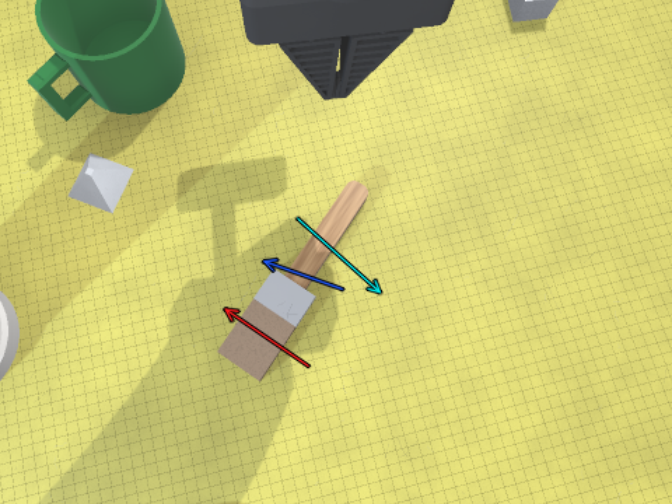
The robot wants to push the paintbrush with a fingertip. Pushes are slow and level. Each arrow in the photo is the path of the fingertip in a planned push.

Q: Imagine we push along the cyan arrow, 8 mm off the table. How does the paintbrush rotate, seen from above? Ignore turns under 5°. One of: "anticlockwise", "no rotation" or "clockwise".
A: clockwise
